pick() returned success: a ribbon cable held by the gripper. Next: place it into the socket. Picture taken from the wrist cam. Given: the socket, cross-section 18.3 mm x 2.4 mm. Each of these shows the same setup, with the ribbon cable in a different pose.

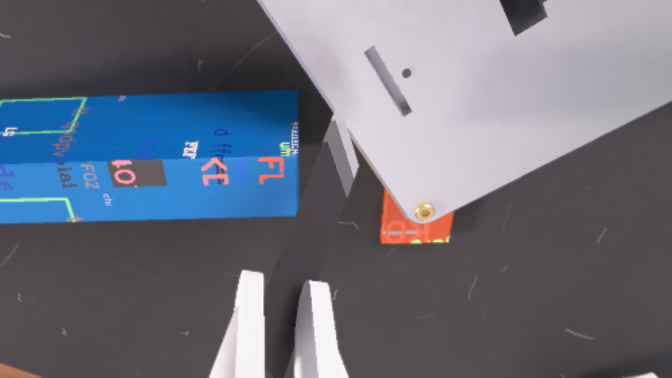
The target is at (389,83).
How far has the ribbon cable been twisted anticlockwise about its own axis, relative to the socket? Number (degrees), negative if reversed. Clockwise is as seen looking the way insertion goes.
-19

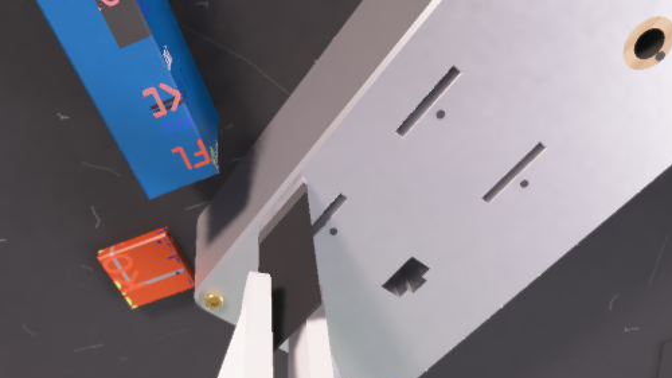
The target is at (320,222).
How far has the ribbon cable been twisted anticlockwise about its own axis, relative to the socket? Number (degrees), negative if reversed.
-2

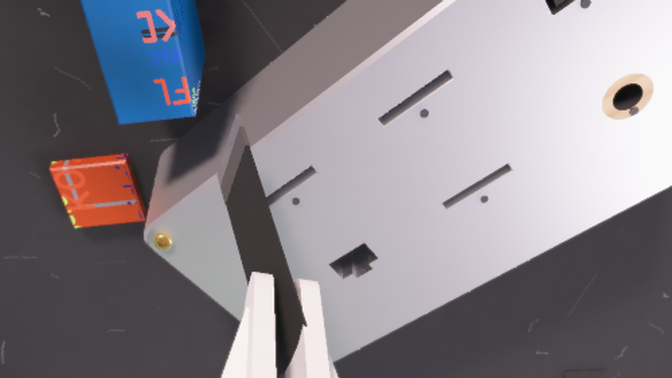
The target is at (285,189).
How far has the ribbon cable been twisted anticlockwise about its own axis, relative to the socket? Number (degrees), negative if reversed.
33

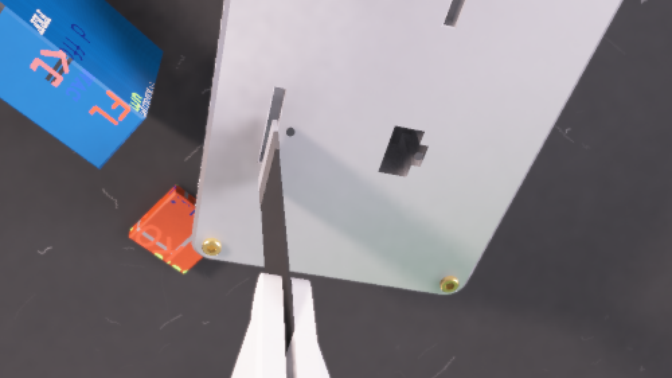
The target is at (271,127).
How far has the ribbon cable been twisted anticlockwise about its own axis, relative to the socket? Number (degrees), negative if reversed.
0

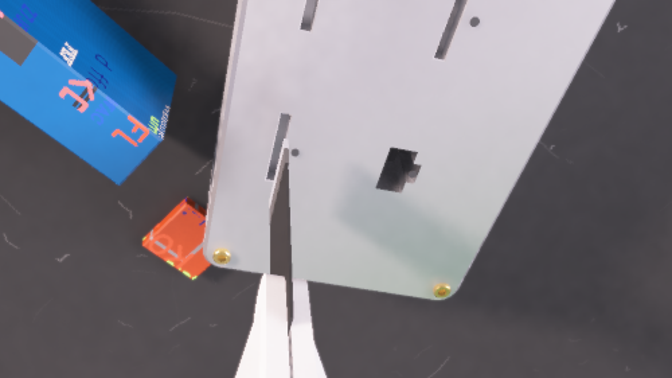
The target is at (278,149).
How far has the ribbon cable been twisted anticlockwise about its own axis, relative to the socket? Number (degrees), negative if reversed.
0

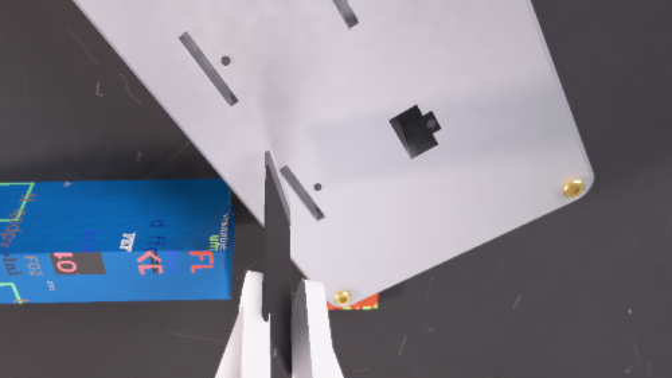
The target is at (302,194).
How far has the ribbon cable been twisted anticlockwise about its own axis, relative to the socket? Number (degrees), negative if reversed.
-17

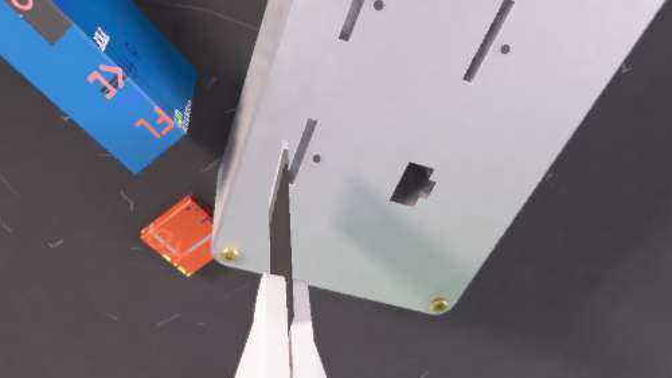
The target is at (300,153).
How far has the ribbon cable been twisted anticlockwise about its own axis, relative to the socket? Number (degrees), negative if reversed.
6

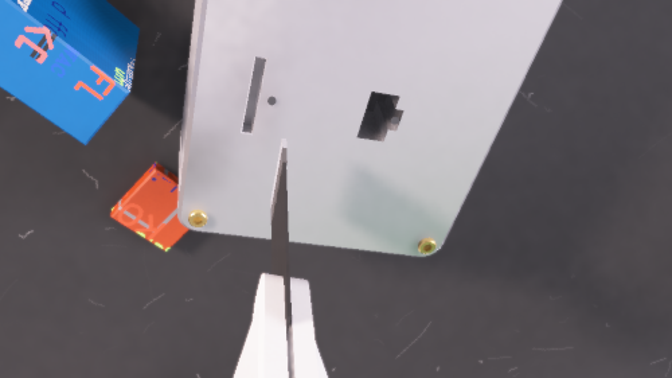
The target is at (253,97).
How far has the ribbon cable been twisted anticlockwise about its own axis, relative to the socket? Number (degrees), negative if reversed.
3
